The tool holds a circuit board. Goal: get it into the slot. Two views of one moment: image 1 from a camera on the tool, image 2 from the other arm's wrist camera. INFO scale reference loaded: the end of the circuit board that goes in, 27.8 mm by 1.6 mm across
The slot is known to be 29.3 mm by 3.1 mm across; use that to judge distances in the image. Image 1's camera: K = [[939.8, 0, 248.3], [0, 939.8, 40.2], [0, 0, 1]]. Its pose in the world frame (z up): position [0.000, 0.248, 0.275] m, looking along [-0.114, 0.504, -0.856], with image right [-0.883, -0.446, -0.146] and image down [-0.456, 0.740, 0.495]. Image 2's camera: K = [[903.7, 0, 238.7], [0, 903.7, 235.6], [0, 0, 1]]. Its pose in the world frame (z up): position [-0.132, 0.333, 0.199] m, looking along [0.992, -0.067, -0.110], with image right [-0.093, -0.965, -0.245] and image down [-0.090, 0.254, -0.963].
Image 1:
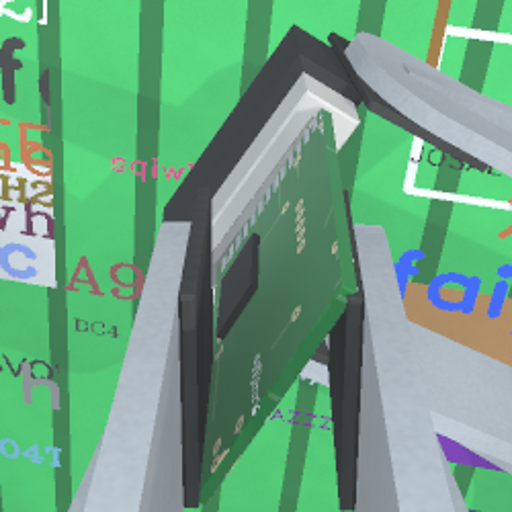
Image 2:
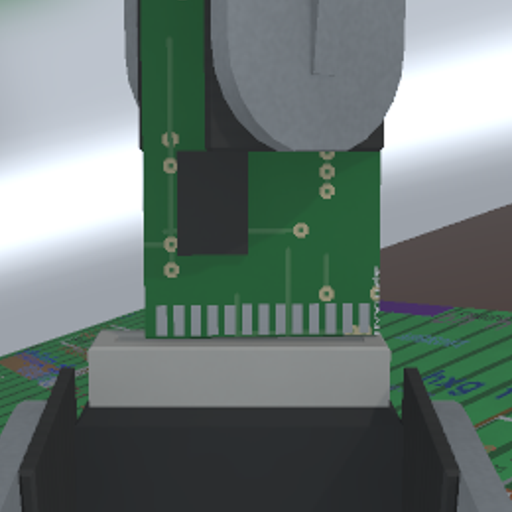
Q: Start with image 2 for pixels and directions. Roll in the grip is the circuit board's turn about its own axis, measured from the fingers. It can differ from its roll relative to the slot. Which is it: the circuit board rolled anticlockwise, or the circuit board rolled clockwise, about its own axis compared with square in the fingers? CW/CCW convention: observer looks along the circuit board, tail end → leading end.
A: Clockwise

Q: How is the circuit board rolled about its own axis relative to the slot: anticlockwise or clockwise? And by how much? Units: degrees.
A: Anticlockwise, 3 degrees

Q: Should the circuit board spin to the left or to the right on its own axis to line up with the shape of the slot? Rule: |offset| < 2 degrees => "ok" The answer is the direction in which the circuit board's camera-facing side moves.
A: Left

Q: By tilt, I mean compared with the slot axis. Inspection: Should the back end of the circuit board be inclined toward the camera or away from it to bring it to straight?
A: The back end should be inclined 3° toward the camera.

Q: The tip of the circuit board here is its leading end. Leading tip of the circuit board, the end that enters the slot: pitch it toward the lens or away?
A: Away

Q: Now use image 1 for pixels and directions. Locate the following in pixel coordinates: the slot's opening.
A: [261, 205]

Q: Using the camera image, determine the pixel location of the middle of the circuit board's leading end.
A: [272, 191]

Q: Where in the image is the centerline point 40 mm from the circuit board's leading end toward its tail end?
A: [271, 382]

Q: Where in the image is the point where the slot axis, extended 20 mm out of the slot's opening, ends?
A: [267, 290]

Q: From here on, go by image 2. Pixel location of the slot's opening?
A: [239, 337]

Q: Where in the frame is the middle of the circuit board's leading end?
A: [262, 336]

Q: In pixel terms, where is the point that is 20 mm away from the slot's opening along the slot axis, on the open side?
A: [239, 170]

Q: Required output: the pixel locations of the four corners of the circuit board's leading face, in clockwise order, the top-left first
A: [145, 336], [375, 333], [378, 336], [144, 339]

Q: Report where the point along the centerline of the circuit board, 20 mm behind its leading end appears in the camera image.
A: [262, 168]

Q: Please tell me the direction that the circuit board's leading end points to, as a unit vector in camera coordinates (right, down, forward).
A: [0.00, 1.00, 0.10]

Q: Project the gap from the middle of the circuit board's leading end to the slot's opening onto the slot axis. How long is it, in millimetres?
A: 0.2 mm

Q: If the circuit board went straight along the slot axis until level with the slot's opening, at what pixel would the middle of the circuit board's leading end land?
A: [262, 337]

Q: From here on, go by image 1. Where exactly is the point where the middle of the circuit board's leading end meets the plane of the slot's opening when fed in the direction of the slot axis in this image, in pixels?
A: [272, 190]
